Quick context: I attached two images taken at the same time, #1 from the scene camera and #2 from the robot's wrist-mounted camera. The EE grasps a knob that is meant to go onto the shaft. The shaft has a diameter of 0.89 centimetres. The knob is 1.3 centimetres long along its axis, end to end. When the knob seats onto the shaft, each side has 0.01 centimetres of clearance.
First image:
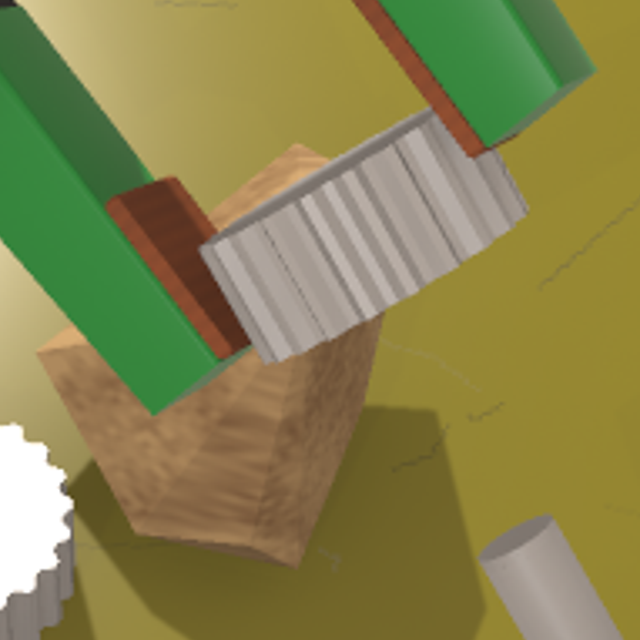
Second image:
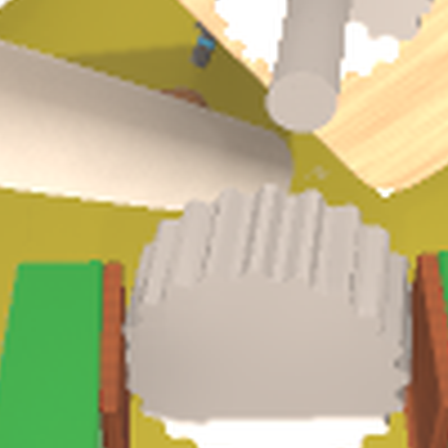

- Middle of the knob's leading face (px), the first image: (395, 286)
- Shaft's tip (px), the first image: (515, 538)
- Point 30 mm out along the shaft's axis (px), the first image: (371, 289)
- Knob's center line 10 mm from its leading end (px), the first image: (347, 200)
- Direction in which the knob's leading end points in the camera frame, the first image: [0.50, 0.83, 0.25]
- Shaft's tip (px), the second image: (302, 102)
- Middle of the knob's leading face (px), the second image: (273, 290)
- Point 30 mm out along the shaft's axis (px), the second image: (277, 254)
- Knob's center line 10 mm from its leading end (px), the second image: (263, 352)
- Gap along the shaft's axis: 28.1 mm
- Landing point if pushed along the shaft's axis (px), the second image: (296, 148)
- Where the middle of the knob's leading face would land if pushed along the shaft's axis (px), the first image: (526, 513)
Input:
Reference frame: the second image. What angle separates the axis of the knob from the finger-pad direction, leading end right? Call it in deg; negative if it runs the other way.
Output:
9
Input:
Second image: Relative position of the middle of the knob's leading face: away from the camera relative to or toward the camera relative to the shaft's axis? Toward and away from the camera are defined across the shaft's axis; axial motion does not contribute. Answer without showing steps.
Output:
Away
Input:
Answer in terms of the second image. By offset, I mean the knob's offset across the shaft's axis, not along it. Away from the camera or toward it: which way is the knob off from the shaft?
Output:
away
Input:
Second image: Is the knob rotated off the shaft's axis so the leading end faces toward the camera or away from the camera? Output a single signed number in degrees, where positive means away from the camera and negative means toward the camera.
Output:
-3
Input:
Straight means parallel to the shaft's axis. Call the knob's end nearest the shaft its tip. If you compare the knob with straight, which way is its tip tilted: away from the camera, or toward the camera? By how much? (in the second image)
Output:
Toward the camera, 3 degrees
